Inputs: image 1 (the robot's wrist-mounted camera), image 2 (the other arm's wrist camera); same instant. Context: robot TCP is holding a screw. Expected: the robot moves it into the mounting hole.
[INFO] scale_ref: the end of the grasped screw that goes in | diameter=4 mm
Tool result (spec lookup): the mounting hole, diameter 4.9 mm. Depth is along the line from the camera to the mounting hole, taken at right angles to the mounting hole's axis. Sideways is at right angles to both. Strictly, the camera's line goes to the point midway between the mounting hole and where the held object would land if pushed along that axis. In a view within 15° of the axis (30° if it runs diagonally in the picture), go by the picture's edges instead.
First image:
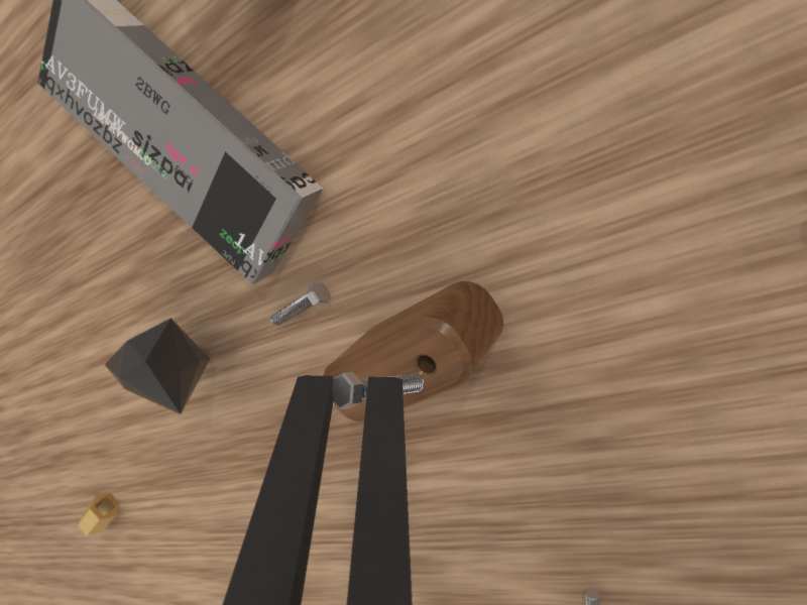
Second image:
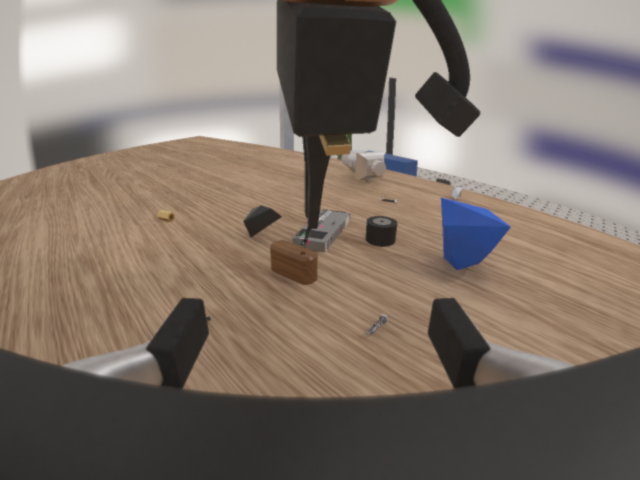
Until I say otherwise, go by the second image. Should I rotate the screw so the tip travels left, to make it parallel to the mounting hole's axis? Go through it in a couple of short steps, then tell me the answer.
Tip at (304, 243)
10 mm back along its center line: (307, 231)
If it were straight, that would be at (304, 232)
The difference has a component of 3.5 px right
At about 1.27 px/mm, that's 3.5 / 1.27 = 2.8 mm
Its back end leans asin(2.8 / 10) = 16° that way, so its tip points left
So: No

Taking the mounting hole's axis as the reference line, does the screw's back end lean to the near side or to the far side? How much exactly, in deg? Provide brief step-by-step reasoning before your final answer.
Tip at (304, 243)
10 mm back along its center line: (307, 231)
If it were straight, that would be at (304, 232)
The difference has a component of 1.9 px to the far side
At about 0.5 px/mm, that's 1.9 / 0.5 = 3.8 mm
Its back end leans asin(3.8 / 10) = 22° that way, so its tip points to the near side
So: Far side, 22°

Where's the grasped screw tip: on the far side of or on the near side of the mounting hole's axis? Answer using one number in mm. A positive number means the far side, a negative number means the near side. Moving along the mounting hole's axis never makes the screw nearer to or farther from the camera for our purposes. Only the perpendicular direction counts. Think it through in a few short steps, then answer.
The second image: tip at (304, 243), mounting hole at (302, 252)
The first image: tip at (417, 383), mounting hole at (425, 365)
Let g be the gap along the axis, d the offset away from the second image's camera, and s the offset to the right in the second image
s ≈ 1.8 mm
In the second image it looks 7.2 mm out along the axis: 0.89 g + 0.45 d = 7.2
In the first image it looks 1.2 mm across the axis (right is positive): -0.93 d - 0.36 s = 1.2
Solving: g = 9.1 mm, d = -2.0 mm
So: -2.0

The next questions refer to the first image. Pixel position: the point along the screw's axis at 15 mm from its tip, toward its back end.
(368, 388)

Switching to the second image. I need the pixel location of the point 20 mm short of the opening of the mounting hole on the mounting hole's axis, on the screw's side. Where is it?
(302, 230)

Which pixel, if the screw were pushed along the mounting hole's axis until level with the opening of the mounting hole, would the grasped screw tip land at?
(304, 253)

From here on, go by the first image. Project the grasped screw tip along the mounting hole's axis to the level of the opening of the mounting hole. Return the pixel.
(434, 363)

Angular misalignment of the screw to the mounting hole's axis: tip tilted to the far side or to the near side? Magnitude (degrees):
Far side, 8°

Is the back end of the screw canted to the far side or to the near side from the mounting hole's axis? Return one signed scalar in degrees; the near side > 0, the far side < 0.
8
